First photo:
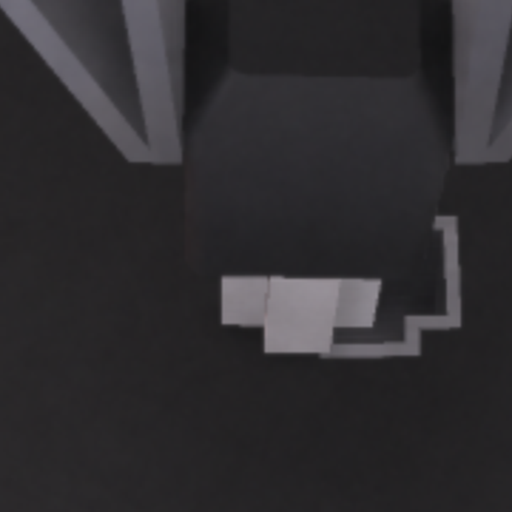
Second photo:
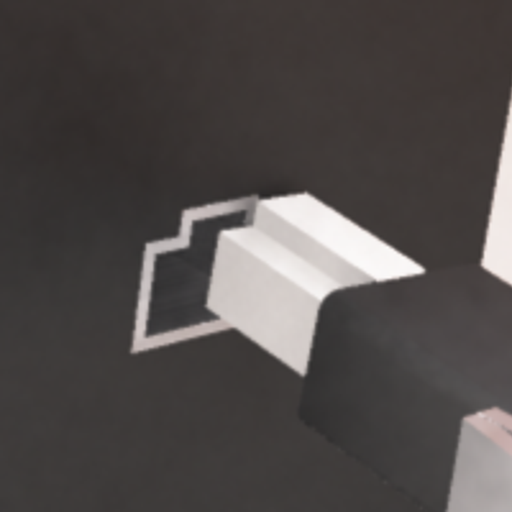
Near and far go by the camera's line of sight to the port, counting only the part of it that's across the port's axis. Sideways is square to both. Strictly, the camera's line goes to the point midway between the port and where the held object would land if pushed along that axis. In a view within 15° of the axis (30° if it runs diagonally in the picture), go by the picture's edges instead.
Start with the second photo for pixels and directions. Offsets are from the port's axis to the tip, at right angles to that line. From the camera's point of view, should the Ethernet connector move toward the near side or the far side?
Toward the near side.

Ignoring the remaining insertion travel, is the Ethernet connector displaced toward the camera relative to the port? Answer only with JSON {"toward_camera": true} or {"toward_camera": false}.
{"toward_camera": false}

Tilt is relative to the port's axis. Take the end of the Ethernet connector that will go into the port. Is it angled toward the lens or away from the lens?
Away from the lens

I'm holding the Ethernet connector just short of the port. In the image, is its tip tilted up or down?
Up

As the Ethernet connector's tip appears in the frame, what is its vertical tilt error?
Tip tilted up

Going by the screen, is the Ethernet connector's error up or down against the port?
The error is up on the screen.

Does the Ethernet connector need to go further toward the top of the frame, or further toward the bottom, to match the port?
Further toward the bottom
